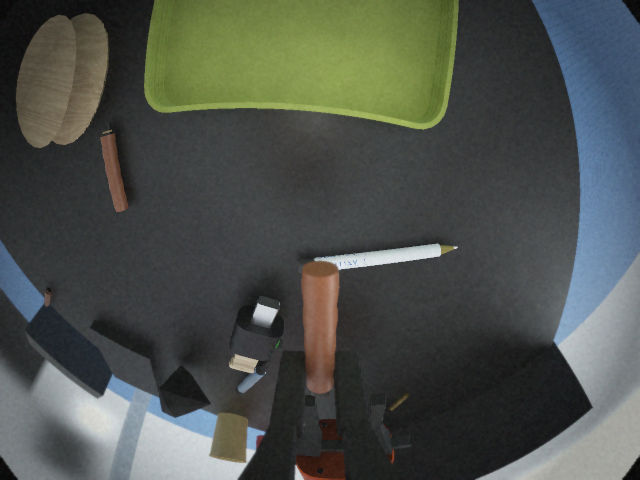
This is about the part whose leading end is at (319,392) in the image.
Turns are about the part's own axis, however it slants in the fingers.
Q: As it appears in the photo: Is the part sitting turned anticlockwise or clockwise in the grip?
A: clockwise
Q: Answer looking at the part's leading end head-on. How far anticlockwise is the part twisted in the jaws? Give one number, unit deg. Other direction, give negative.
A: 8.7
